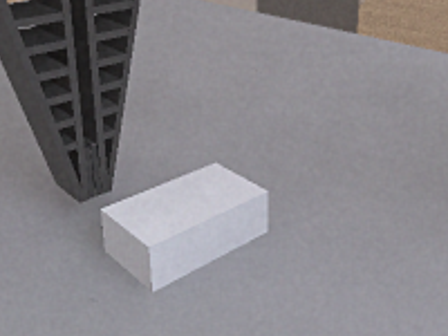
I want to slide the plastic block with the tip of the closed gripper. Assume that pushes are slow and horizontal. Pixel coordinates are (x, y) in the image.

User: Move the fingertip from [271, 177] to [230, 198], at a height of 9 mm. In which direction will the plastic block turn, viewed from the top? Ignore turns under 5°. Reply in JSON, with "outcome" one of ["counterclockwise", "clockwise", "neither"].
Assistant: {"outcome": "neither"}

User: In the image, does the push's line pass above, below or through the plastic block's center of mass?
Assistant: Through it

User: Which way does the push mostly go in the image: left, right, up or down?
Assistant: left
